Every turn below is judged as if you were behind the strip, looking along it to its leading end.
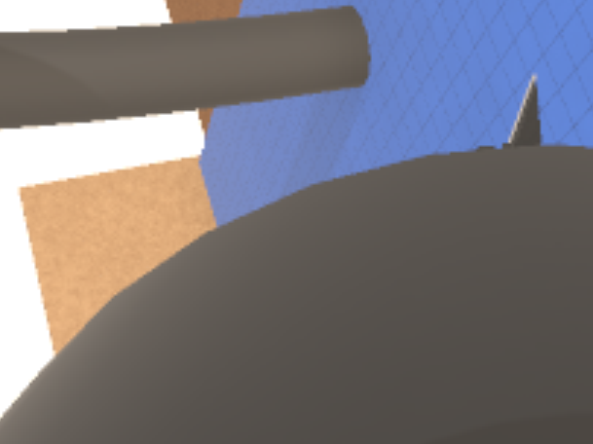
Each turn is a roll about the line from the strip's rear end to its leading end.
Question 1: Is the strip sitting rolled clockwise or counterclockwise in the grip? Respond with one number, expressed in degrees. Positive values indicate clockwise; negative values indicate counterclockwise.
19

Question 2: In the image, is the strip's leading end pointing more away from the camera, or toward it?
away

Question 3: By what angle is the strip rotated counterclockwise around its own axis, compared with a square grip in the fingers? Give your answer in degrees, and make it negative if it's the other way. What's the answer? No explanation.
-19
